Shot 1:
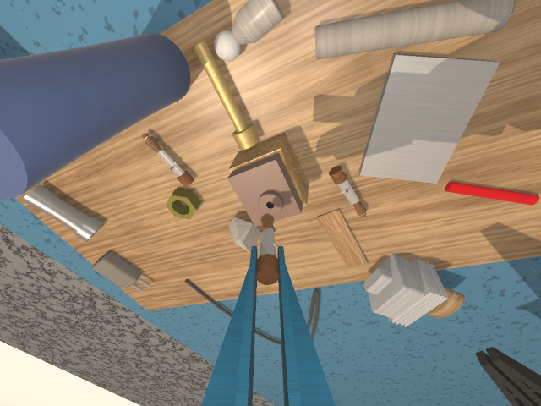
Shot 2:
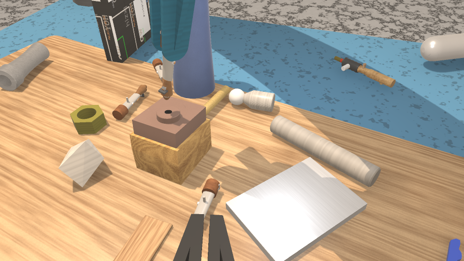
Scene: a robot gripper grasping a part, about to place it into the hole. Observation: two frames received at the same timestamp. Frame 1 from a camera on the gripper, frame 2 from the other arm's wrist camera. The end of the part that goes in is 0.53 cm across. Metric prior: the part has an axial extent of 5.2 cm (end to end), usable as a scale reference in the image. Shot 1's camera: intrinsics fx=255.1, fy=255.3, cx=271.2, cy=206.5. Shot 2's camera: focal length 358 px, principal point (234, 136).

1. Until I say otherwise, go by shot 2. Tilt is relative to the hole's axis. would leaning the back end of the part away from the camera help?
yes
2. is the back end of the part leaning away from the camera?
no
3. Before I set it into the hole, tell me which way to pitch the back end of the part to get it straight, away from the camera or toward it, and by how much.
Away from the camera by 10°
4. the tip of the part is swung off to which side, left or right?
left
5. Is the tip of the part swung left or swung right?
It's swung left.
